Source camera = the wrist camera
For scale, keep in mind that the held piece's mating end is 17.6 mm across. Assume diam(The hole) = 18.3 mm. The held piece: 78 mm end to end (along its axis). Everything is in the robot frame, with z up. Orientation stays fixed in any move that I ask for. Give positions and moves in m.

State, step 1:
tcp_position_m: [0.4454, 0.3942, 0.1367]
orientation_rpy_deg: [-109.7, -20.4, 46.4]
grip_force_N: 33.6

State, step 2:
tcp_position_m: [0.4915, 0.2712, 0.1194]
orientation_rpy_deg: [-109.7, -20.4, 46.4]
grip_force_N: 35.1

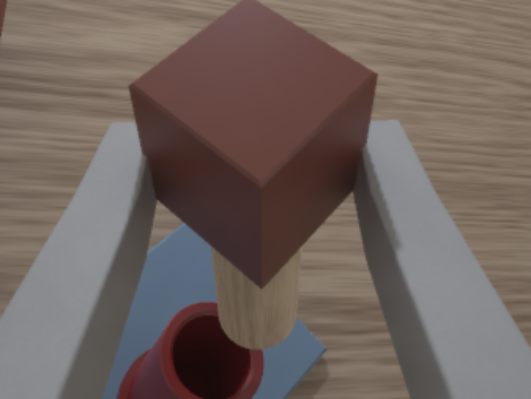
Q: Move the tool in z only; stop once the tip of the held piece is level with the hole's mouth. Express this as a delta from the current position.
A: [0.0000, 0.0000, -0.0100]
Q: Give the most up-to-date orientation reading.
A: [-109.7, -20.4, 46.4]
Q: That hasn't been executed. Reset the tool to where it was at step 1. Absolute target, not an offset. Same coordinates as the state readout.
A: [0.4454, 0.3942, 0.1367]
